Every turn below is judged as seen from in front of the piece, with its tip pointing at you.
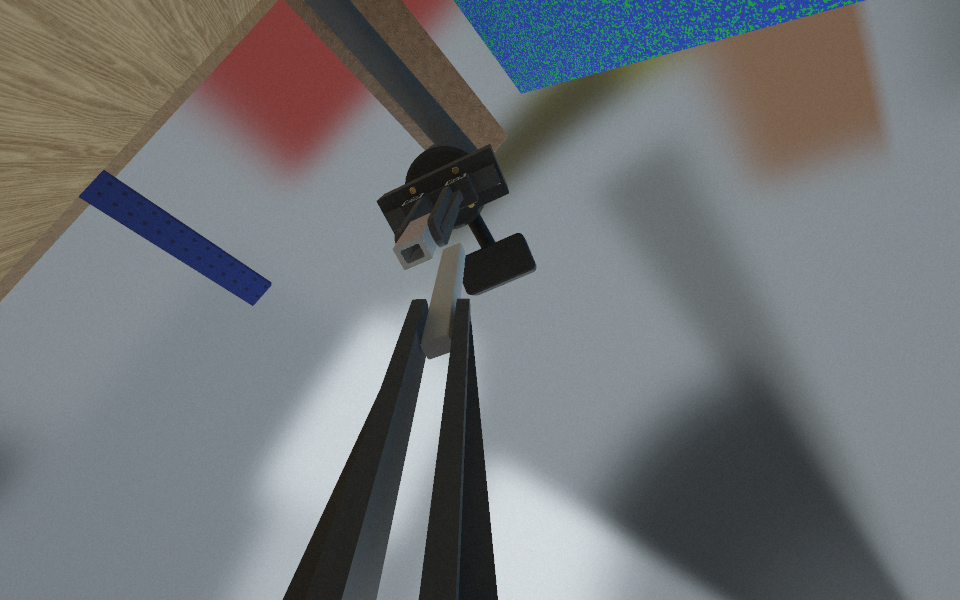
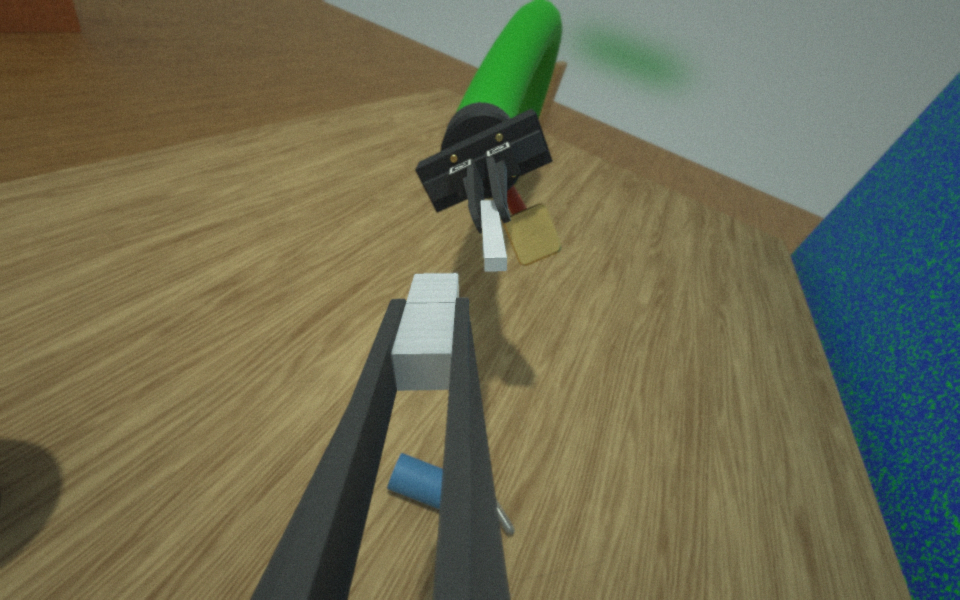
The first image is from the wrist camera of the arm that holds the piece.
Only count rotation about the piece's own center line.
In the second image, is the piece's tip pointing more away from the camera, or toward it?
Toward
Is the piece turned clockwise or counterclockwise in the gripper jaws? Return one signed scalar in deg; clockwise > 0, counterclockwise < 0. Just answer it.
22
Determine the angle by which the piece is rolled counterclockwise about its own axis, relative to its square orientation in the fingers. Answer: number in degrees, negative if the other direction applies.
-22
